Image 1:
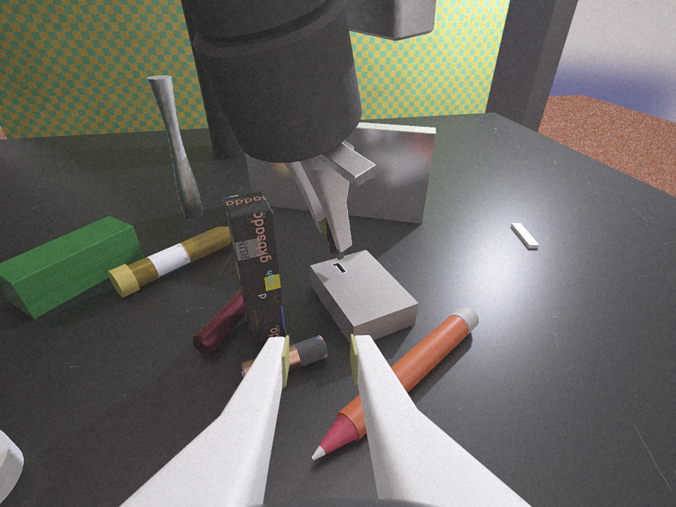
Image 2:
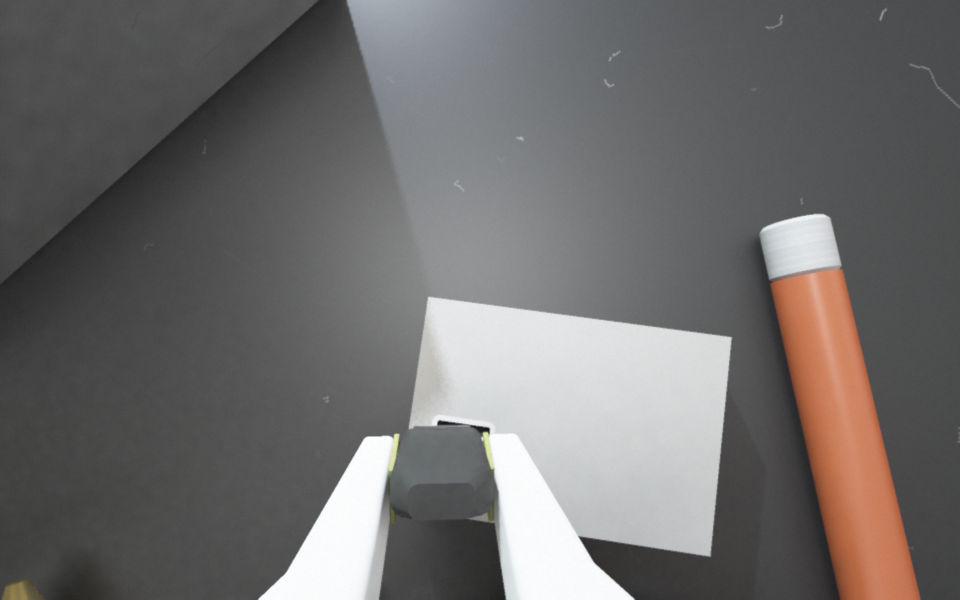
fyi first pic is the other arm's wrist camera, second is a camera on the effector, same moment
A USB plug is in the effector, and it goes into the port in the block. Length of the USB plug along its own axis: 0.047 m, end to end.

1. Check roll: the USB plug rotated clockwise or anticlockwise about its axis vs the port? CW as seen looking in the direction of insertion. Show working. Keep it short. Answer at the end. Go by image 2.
Across its leading end, its midline runs from [413, 436] to [469, 435]
Matched to the port, that would run from [413, 432] to [469, 439]
So it's rolled about 8° anticlockwise
=> anticlockwise

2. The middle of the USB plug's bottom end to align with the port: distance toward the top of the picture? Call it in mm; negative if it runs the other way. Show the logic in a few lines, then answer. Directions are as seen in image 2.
Leading end at [441, 435], port at [462, 434]
Gap along the axis ≈ 9.7 mm
Pushed straight in, it lands at [446, 431]
Its miss has a component of 2.3 px toward the top of the picture
Scale that way ≈ 4.42 px/mm
Offset = 2.3 / 4.42 = 0.5 mm
=> -0.5

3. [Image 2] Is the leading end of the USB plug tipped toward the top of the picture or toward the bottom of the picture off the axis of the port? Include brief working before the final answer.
Leading end at [441, 435]
30 mm back along its center line: [441, 471]
If it were straight, that would be at [422, 452]
The difference has a component of 19.2 px toward the bottom of the picture
At about 6.04 px/mm, that's 19.2 / 6.04 = 3.2 mm
Its rear end leans asin(3.2 / 30) = 6° that way, so its leading end points toward the top of the picture
=> up

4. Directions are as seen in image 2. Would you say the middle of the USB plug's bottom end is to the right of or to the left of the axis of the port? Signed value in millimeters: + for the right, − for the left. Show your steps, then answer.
Leading end at [441, 435], port at [462, 434]
Gap along the axis ≈ 9.7 mm
Pushed straight in, it lands at [446, 431]
Its miss has a component of 16.5 px to the left
Scale that way ≈ 4.33 px/mm
Offset = 16.5 / 4.33 = 3.8 mm
=> -3.8
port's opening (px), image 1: [339, 268]
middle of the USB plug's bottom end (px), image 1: [337, 254]
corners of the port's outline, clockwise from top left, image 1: [332, 264], [338, 262], [345, 271], [339, 273]
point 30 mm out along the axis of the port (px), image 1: [339, 233]
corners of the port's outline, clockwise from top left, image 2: [437, 419], [490, 427], [487, 448], [434, 440]
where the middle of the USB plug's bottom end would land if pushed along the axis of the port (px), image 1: [337, 265]

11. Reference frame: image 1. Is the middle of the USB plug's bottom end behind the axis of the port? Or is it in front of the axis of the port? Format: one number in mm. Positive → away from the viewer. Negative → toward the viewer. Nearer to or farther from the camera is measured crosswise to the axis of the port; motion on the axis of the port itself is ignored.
3.4

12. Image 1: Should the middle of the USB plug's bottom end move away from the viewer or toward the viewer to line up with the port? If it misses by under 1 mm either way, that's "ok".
toward
